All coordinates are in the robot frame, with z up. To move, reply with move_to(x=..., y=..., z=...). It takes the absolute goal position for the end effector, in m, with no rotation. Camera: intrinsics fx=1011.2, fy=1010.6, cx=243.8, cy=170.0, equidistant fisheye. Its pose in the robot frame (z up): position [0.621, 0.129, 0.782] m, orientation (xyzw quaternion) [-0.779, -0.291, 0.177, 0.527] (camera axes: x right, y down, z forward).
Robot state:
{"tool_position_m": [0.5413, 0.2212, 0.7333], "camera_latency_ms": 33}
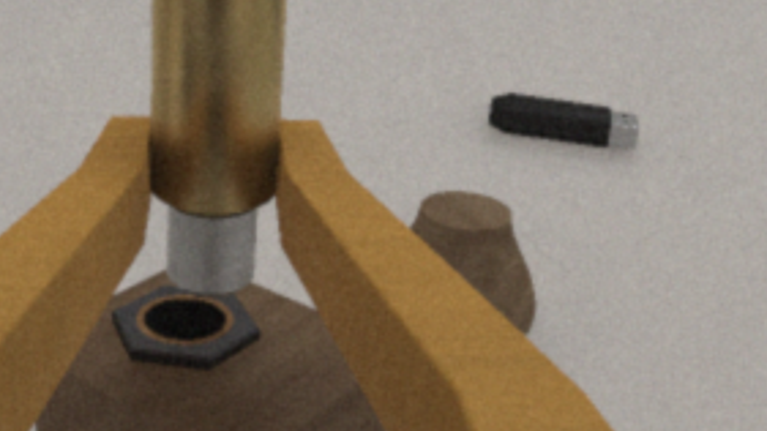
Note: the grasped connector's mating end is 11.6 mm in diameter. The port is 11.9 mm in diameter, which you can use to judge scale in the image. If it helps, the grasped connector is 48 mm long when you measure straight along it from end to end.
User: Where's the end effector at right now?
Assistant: [0.5413, 0.2212, 0.7333]

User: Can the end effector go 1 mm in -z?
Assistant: move_to(x=0.5413, y=0.2212, z=0.7323)
